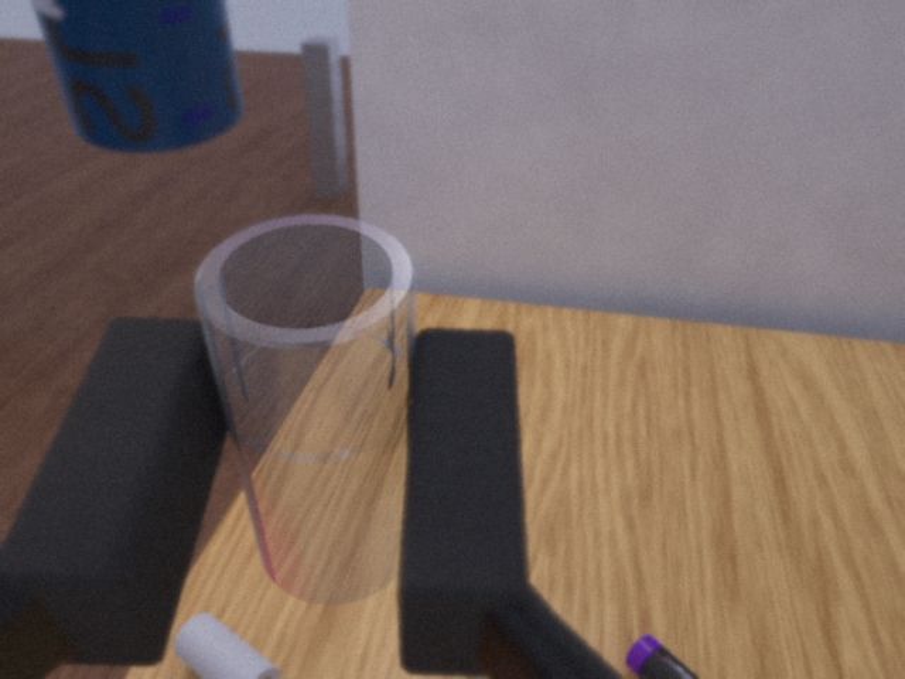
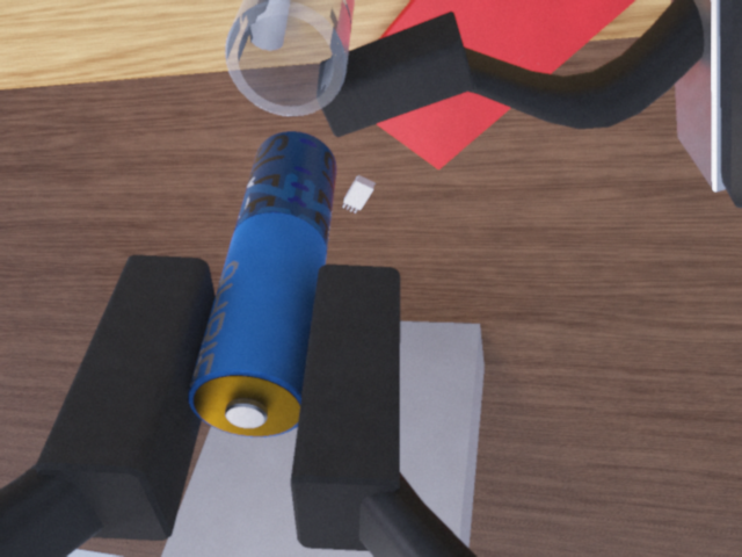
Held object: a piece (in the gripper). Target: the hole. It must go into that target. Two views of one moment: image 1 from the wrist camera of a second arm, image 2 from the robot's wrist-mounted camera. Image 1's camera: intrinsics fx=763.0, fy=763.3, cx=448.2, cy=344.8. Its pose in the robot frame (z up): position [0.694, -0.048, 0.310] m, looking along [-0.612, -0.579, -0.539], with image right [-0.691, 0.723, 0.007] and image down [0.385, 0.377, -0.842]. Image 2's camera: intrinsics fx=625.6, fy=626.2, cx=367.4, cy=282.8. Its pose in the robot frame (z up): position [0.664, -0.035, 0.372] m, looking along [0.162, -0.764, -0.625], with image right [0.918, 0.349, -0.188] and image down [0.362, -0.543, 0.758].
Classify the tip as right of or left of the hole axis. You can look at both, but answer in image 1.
left
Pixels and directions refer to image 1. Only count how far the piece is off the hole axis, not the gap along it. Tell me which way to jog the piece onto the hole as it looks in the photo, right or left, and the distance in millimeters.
Right, 11 millimeters
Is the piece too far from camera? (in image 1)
Yes
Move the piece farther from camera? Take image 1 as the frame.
No
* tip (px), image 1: (160, 116)
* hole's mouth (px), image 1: (306, 272)
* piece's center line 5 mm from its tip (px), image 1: (147, 60)
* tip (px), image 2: (296, 165)
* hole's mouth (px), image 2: (285, 63)
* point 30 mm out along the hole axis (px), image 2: (259, 158)
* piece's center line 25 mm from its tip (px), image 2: (276, 263)
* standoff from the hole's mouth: 15 mm
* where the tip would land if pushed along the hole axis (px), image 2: (305, 119)
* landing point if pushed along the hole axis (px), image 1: (194, 259)
